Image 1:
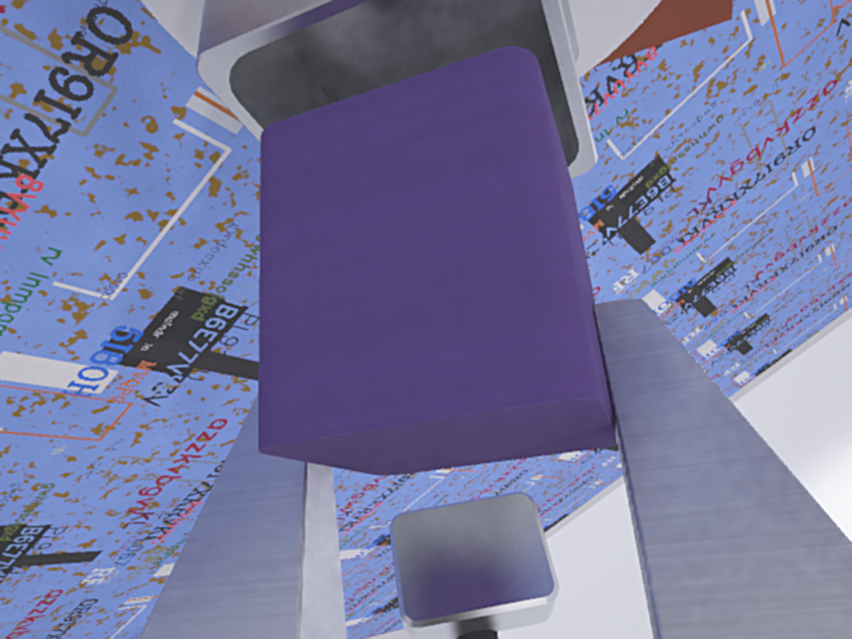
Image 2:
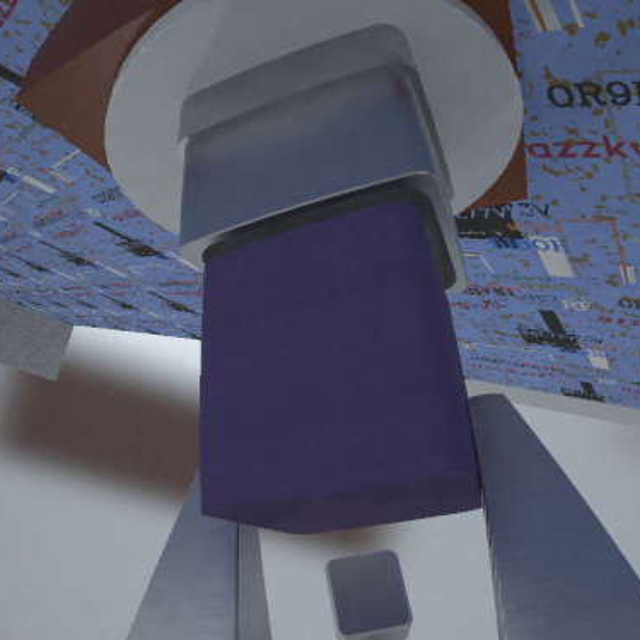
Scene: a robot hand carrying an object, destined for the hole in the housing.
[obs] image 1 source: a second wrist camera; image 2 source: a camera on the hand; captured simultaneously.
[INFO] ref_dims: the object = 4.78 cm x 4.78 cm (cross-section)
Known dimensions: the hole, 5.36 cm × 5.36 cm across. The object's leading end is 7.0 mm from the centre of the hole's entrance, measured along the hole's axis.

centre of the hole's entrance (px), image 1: (419, 123)
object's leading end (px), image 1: (431, 166)
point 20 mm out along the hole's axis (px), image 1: (427, 209)
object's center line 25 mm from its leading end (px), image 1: (443, 288)
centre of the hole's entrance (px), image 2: (340, 269)
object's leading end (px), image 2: (337, 287)
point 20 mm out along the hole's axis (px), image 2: (349, 343)
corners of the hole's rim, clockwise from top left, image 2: (188, 252), (423, 179), (460, 288), (288, 327)
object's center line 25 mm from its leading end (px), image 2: (347, 384)
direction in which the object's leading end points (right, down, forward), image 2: [-0.08, -0.93, 0.35]
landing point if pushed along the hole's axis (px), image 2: (334, 261)
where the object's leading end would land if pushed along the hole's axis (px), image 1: (428, 138)

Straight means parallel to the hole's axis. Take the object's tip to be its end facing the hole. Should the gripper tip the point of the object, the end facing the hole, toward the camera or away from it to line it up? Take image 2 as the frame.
Toward the camera

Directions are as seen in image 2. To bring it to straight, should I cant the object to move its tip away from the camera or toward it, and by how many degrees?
Tip toward the camera, 7°

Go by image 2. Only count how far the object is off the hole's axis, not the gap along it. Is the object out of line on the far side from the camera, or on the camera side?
On the camera side, 4 mm.

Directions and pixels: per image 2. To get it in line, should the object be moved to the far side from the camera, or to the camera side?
To the far side from the camera, 4 mm.

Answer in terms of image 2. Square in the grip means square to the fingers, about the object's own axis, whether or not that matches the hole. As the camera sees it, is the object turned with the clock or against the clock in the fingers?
against

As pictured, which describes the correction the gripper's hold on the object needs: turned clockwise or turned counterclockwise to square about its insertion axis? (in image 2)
It needs to be turned clockwise.

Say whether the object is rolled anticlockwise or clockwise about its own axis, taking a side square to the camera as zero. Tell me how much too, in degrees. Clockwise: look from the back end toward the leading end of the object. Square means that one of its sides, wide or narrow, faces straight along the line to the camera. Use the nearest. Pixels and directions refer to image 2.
16° anticlockwise

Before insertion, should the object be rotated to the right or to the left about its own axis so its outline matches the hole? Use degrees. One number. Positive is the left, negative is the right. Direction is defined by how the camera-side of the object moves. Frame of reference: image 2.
1

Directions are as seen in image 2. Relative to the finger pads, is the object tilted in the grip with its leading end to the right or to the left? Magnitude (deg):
0°

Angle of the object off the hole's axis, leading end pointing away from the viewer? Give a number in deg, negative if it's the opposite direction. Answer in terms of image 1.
-7

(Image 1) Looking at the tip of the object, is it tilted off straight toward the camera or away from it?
Toward

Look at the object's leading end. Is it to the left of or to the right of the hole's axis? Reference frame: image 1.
right

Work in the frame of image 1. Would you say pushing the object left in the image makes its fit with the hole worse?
No
